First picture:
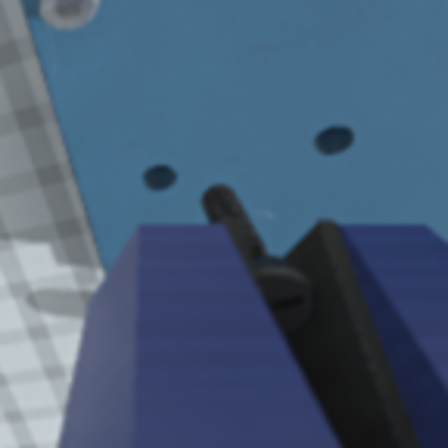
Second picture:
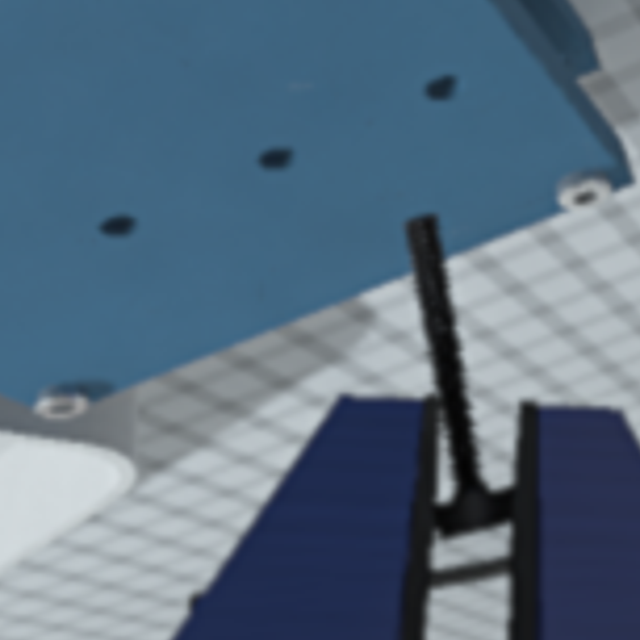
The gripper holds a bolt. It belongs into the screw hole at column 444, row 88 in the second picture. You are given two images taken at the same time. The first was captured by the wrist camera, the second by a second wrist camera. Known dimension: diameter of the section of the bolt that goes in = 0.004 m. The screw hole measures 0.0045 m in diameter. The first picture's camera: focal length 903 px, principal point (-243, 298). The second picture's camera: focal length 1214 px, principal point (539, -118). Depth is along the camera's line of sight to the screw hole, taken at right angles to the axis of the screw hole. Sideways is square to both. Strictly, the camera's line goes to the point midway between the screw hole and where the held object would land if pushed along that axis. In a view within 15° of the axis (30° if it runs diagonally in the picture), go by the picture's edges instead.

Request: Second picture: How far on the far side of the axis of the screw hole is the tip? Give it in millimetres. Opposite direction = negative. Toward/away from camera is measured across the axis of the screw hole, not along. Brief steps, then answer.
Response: The second picture: tip at (420, 218), screw hole at (444, 88)
The first picture: tip at (218, 198), screw hole at (159, 178)
Let g be the gap along the axis, d the offset away from the second picture's camera, and s the offset to the right in the second picture
s ≈ -4.8 mm
In the second picture it looks 12.6 mm out along the axis: 0.82 g + 0.57 d + 0.01 s = 12.6
In the first picture it looks 3.5 mm out along the axis: 0.6 g - 0.77 d - 0.22 s = 3.5
Solving: g = 11.4 mm, d = 5.7 mm
Answer: 5.7

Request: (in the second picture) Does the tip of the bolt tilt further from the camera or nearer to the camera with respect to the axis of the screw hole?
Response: Nearer

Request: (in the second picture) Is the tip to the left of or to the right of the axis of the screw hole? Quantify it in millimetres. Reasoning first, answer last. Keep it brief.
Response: Tip at (420, 218), screw hole at (444, 88)
Gap along the axis ≈ 11.4 mm
Pushed straight in, it lands at (406, 126)
Its miss has a component of 44.2 px to the left
Scale that way ≈ 9.27 px/mm
Offset = 44.2 / 9.27 = 4.8 mm
Answer: Left, 4.8 mm
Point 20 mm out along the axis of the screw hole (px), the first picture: (171, 277)
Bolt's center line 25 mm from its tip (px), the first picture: (261, 286)
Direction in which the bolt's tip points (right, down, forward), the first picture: [0.27, -0.44, 0.86]
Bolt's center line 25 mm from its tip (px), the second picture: (468, 480)
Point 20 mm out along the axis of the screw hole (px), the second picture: (476, 258)
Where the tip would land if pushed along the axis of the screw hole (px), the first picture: (207, 144)
